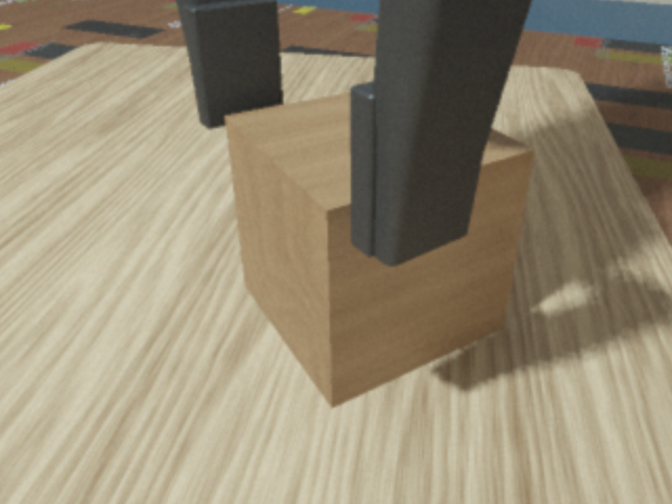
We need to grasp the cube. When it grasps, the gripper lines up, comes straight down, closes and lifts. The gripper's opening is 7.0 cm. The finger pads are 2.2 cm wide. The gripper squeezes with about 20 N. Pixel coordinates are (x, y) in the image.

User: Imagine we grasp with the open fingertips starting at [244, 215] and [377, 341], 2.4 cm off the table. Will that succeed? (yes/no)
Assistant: yes
